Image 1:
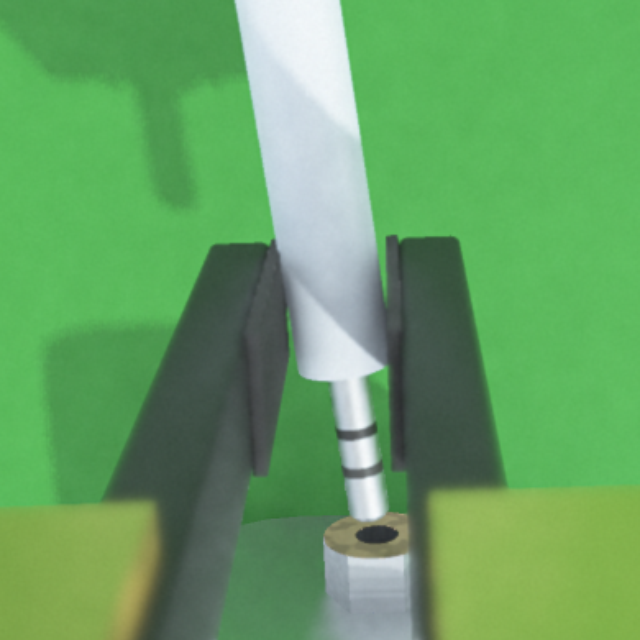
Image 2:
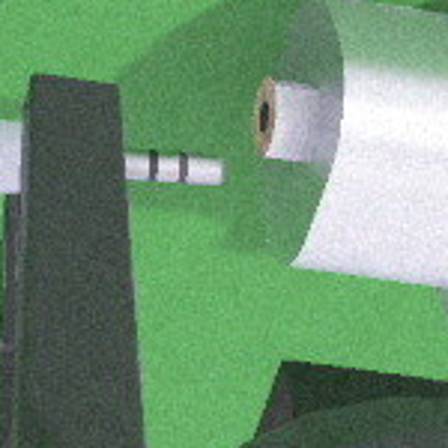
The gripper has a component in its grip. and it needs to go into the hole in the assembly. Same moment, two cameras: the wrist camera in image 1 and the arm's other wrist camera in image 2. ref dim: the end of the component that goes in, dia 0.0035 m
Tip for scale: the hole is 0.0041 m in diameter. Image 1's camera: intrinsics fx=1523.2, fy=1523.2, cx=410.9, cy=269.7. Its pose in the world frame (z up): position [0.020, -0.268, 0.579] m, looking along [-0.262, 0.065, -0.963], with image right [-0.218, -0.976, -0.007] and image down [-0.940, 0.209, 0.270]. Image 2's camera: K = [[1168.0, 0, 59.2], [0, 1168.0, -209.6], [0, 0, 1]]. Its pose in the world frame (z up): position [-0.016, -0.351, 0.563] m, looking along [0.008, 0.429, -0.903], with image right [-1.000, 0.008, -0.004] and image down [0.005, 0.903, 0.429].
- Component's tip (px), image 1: (370, 515)
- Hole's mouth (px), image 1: (377, 534)
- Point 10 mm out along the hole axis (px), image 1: (373, 436)
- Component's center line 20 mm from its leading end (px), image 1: (335, 295)
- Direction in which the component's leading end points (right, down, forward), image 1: [0.14, 0.96, 0.26]
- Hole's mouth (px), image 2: (264, 116)
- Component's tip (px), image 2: (221, 169)
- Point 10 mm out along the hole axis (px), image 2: (187, 104)
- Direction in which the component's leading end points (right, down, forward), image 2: [1.00, 0.07, 0.02]
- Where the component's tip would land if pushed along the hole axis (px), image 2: (278, 178)
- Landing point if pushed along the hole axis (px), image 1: (373, 588)
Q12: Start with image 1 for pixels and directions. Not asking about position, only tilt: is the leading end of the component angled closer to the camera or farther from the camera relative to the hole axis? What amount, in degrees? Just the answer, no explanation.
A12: 0.7° closer
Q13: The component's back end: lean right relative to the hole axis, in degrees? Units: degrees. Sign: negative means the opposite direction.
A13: -6.3
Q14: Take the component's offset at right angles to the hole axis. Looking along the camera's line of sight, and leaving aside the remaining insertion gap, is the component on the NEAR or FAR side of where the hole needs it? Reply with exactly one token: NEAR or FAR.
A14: NEAR
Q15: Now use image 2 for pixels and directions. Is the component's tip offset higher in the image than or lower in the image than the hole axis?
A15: Lower
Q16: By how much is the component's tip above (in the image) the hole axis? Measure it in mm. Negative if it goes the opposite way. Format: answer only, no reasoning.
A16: -7
